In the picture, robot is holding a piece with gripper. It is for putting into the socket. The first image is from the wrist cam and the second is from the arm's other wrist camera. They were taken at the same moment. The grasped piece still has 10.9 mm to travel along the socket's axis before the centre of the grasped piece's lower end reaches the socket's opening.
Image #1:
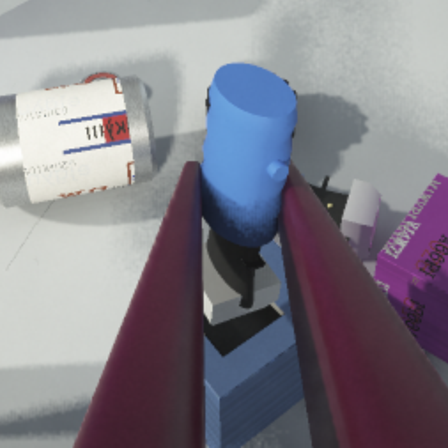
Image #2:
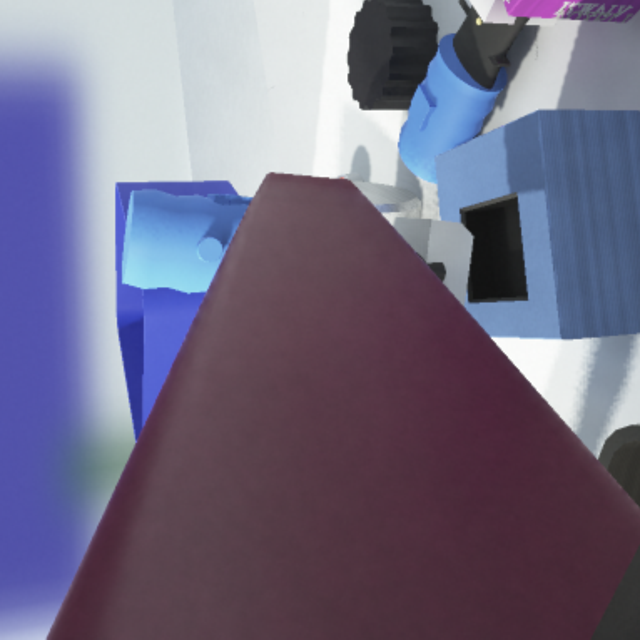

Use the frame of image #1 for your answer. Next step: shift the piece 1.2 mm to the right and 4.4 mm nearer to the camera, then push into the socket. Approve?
No. That move goes the wrong way. Swing the piece's rear end 6° to the left and 6° nearer to the camera, pivoting on its tip. Roll it 10° anticlockwise, as seen from its rear end. Move the piece 1.2 mm to the right and 4.4 mm further from the camera. Then slide it straight in.
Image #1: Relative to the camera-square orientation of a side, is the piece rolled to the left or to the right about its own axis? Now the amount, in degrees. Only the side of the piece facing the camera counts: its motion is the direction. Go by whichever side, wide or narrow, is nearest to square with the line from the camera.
34° right
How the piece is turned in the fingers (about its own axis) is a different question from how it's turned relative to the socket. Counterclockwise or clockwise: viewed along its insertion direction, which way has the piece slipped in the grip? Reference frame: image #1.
It has slipped counterclockwise in the grip.
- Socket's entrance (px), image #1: [230, 307]
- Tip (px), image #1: [225, 294]
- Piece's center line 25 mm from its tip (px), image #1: [236, 213]
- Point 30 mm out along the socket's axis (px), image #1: [230, 225]
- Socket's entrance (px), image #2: [491, 251]
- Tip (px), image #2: [449, 271]
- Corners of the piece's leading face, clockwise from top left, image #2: [436, 232], [473, 236], [463, 315], [427, 303]
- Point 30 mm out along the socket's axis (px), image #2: [344, 258]
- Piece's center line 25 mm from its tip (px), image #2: [318, 257]
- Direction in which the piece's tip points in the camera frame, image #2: [0.97, 0.11, 0.23]
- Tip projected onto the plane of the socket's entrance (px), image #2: [501, 268]
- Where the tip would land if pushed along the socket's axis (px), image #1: [225, 322]
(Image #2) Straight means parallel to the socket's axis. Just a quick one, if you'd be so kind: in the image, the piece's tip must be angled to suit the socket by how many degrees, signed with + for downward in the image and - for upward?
-9°
